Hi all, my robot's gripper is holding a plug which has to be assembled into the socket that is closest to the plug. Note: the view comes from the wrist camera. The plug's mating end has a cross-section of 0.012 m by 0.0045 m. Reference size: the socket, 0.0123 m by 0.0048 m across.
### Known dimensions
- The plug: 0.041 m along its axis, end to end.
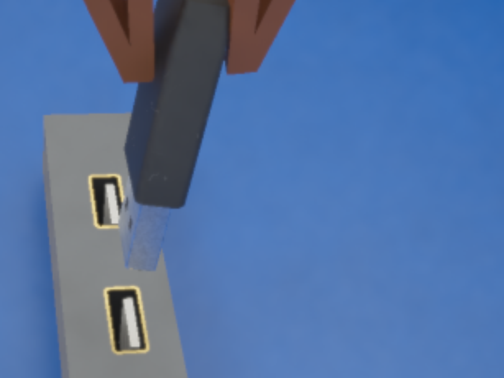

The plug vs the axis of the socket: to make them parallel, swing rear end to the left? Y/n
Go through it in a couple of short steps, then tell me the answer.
Tip at (135, 247)
30 mm back along its center line: (180, 62)
If it were straight, that would be at (153, 84)
The difference has a component of 25.7 px to the right
At about 7.73 px/mm, that's 25.7 / 7.73 = 3.3 mm
Its rear end leans asin(3.3 / 30) = 6° that way, so its tip points to the left
=> yes
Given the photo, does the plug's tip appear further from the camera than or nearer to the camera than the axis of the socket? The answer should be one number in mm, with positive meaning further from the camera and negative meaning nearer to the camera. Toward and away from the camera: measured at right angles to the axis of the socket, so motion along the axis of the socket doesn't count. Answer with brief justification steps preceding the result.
Tip at (135, 247), socket at (126, 319)
Gap along the axis ≈ 11.5 mm
Pushed straight in, it lands at (130, 297)
Its miss has a component of 22.2 px further from the camera
Scale that way ≈ 4.91 px/mm
Offset = 22.2 / 4.91 = 4.5 mm
=> 4.5
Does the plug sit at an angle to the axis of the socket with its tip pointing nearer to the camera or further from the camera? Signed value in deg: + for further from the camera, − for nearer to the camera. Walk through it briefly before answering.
Tip at (135, 247)
30 mm back along its center line: (180, 62)
If it were straight, that would be at (153, 84)
The difference has a component of 30.0 px further from the camera
At about 4.64 px/mm, that's 30.0 / 4.64 = 6.5 mm
Its rear end leans asin(6.5 / 30) = 13° that way, so its tip points nearer to the camera
=> -13
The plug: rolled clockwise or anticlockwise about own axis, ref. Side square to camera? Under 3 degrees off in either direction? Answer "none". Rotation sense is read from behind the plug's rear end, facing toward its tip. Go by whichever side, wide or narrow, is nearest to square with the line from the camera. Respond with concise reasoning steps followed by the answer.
Across its tip, its midline runs from (121, 245) to (150, 248)
Square to the camera, that would run from (121, 243) to (150, 250)
So it's rolled about 14° anticlockwise
=> anticlockwise
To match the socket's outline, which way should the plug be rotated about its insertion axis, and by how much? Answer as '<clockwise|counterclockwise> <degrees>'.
counterclockwise 3
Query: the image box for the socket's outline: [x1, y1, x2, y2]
[106, 288, 146, 351]
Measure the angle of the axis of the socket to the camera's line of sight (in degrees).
39
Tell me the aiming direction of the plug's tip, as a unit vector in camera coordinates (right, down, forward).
[-0.20, 0.80, 0.56]
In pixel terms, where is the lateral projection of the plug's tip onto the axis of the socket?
(131, 269)
